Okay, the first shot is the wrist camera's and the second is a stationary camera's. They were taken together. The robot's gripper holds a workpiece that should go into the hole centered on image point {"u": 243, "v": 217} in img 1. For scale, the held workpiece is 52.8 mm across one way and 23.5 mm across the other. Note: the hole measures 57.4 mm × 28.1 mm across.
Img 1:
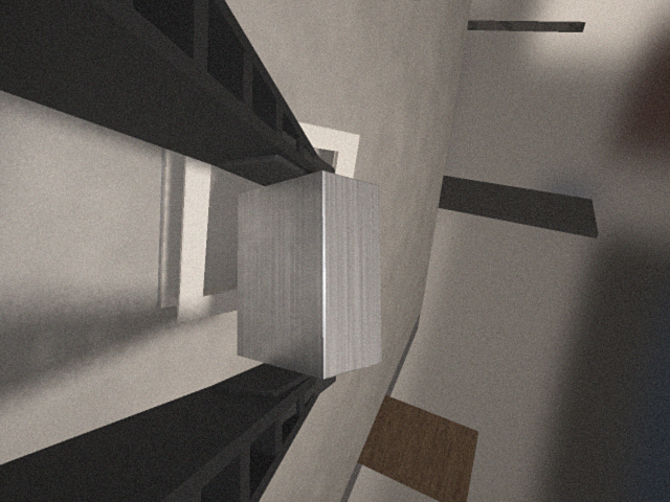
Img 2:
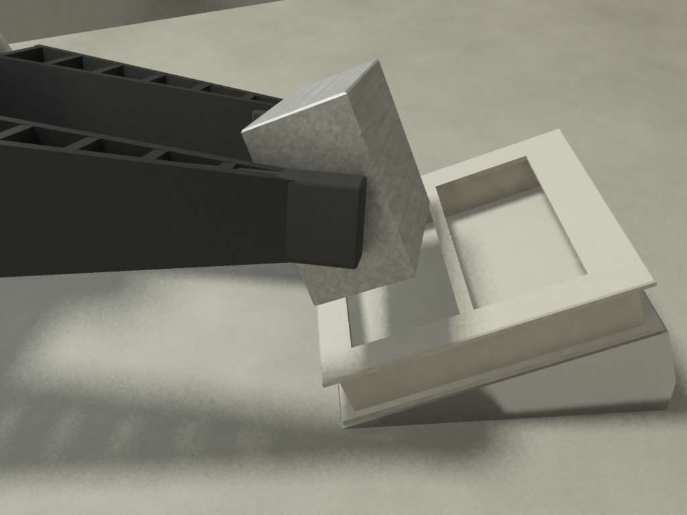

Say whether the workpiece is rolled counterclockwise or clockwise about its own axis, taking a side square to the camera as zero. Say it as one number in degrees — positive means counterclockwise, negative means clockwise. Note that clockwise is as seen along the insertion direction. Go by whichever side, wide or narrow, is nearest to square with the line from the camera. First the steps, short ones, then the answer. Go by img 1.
Across its leading end, its midline runs from [266, 348] to [267, 200]
Square to the camera, that would run from [266, 348] to [267, 200]
So it's rolled about 0°
=> 0
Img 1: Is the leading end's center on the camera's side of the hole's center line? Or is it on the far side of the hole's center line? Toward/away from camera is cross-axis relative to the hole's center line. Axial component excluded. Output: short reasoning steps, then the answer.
Img 1: leading end at [266, 273], hole at [243, 217]
Img 2: leading end at [378, 249], hole at [391, 261]
Let g be the gap along the axis, d the offset away from img 1's camera, and s the offset downward in img 1
s ≈ 14.5 mm
In img 1 it looks 14.4 mm out along the axis: 0.58 g + 0.81 d - 0.07 s = 14.4
In img 2 it looks 3.9 mm out along the axis: 0.8 g - 0.32 d - 0.51 s = 3.9
Solving: g = 16.9 mm, d = 6.9 mm
=> far side
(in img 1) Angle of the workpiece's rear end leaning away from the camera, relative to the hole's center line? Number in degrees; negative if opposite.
-9
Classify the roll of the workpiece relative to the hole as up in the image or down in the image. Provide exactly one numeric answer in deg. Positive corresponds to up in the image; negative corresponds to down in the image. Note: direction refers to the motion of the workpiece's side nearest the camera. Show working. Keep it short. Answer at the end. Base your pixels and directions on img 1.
Across its leading end, its midline runs from [266, 348] to [267, 200]
Matched to the hole, that would run from [273, 346] to [259, 199]
So it's rolled about 7° up in the image
=> 7
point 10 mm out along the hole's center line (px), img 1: [259, 224]
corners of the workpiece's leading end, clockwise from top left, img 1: [238, 195], [291, 204], [291, 343], [237, 353]
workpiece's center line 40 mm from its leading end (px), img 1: [351, 273]
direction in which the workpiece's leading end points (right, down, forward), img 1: [-0.71, 0.05, 0.70]
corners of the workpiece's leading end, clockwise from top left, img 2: [352, 229], [428, 204], [414, 277], [316, 305]
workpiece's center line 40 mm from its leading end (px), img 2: [319, 95]
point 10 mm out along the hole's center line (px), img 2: [379, 233]
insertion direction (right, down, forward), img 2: [0.34, 0.74, 0.58]
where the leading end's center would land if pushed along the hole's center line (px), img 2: [399, 298]
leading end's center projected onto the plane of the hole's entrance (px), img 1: [240, 259]
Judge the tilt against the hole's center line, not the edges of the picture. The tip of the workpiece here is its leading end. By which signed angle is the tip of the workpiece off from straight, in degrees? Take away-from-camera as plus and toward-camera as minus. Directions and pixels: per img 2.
-19°
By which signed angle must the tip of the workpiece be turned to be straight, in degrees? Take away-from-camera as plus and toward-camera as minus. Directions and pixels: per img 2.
+19°
